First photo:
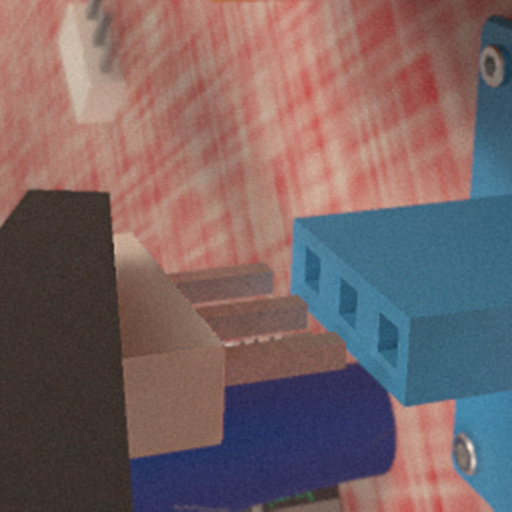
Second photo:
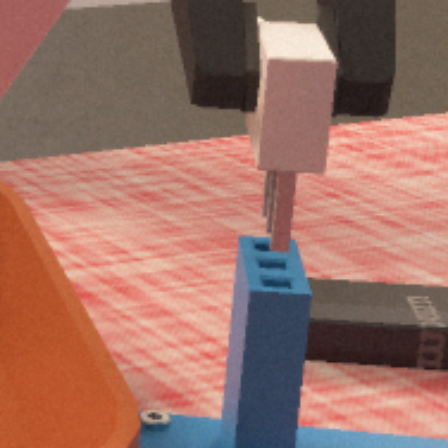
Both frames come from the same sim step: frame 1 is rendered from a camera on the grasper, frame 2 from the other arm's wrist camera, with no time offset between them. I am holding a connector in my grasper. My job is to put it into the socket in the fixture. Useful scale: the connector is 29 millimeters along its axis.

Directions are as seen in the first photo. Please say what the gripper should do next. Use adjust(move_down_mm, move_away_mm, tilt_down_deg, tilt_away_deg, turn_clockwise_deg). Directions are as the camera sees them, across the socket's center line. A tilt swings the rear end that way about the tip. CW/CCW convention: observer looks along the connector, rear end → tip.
adjust(-0.1, 0.6, 0, 0, 0)
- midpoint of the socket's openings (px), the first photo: (344, 305)
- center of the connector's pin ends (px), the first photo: (302, 311)
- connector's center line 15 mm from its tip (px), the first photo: (153, 331)
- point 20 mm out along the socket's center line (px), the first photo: (149, 331)
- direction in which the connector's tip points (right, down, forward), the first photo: [0.95, -0.04, 0.32]
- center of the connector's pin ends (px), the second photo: (274, 231)
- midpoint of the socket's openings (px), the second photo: (273, 263)
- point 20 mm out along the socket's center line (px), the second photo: (286, 134)
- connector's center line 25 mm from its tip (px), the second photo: (291, 67)
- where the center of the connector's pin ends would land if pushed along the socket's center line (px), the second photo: (271, 262)
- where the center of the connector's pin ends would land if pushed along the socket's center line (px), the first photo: (347, 305)
